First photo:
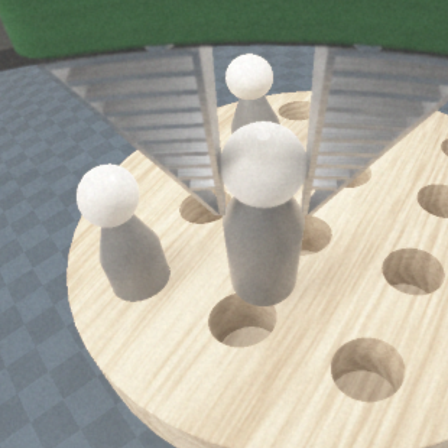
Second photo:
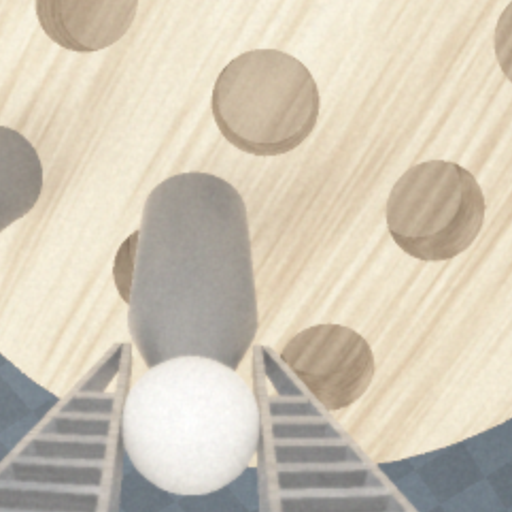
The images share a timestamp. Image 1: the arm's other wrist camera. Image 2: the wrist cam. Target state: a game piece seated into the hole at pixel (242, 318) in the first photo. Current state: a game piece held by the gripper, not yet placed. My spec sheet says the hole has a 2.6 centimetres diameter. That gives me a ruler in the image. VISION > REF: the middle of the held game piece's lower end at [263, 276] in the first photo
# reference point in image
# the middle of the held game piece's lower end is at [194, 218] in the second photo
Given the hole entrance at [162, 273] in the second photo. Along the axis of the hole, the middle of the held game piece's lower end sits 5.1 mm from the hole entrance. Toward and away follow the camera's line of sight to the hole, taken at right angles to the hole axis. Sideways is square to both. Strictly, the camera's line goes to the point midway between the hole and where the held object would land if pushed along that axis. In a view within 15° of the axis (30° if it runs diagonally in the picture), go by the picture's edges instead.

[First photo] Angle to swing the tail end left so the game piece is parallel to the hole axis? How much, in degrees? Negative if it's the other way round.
3
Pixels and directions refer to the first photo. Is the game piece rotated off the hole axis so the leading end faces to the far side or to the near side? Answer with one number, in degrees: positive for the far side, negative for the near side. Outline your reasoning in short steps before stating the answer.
If it were straight, the game piece would be seen about 43° from end-on
It's seen about 26° from end-on
Its tail end leans 43 - 26 = 17° to the near side, so its leading end points to the far side
Final answer: 17
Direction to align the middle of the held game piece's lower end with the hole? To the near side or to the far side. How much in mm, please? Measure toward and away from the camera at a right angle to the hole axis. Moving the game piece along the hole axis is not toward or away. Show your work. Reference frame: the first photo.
The first photo: leading end at [263, 276], hole at [242, 318]
The second photo: leading end at [194, 218], hole at [162, 273]
Let g be the gap along the axis, d the offset away from the first photo's camera, and s the offset to the right in the first photo
s ≈ 10.6 mm
In the first photo it looks 14.3 mm out along the axis: 0.62 g + 0.79 d - 0.04 s = 14.3
In the second photo it looks -15.2 mm out along the axis: 0.34 g - 0.81 d - 0.48 s = -15.2
Solving: g = 5.1 mm, d = 14.6 mm
Final answer: 14.6 mm to the near side
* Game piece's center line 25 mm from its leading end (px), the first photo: [263, 243]
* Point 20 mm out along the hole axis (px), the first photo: [234, 283]
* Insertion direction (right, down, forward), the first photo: [0.09, 0.61, 0.79]
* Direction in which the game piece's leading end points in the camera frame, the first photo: [0.00, 0.36, 0.93]
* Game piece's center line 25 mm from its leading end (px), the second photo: [193, 278]
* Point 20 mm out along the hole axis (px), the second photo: [150, 300]
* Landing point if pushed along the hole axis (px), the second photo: [196, 213]
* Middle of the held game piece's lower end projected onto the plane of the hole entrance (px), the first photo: [264, 285]
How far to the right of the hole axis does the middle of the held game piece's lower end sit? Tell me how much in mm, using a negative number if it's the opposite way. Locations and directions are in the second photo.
2.0
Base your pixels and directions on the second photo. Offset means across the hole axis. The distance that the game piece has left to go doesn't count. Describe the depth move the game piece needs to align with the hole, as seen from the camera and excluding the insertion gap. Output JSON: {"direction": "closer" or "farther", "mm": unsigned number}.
{"direction": "farther", "mm": 18.0}
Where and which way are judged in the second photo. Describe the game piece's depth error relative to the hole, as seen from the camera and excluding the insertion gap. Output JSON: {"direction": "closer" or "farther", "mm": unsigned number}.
{"direction": "closer", "mm": 18.0}
